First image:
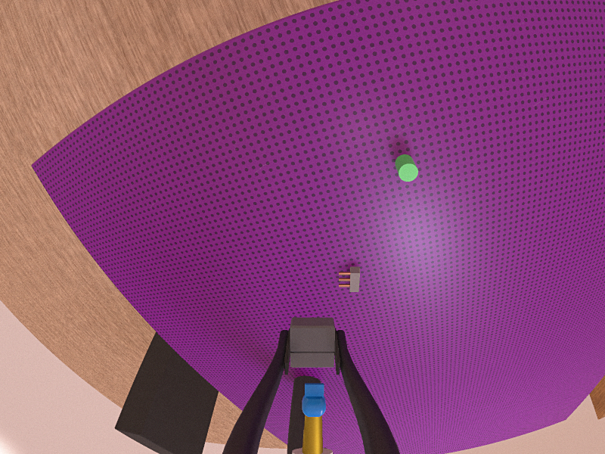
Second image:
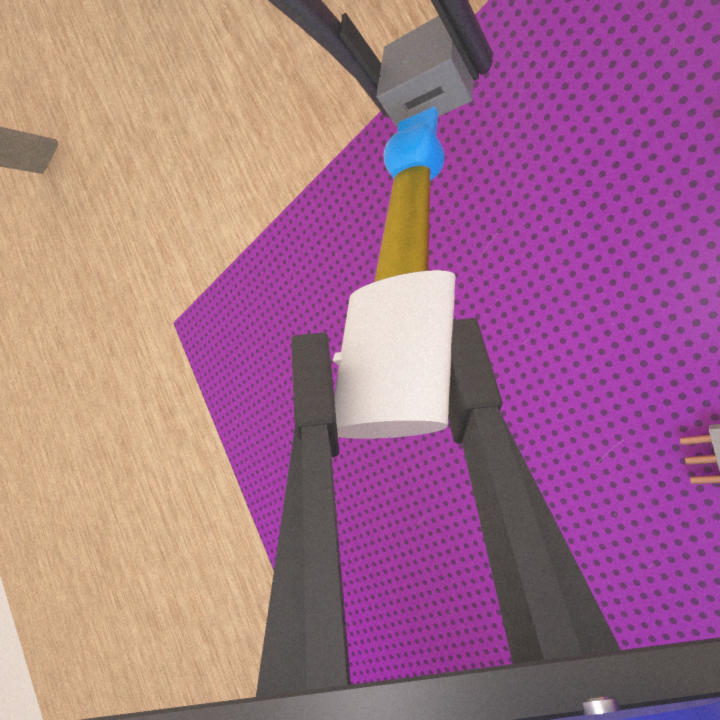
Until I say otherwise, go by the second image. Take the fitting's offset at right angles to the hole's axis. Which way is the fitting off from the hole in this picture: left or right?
left
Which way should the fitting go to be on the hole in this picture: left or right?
right
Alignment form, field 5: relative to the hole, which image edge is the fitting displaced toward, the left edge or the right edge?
Left edge
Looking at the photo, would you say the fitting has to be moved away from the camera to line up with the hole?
Yes
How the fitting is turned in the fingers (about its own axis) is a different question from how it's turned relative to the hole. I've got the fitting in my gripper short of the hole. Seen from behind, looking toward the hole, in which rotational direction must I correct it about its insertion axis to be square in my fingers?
Clockwise
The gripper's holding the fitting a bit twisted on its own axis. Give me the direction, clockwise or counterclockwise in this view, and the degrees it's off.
Counterclockwise, 32°
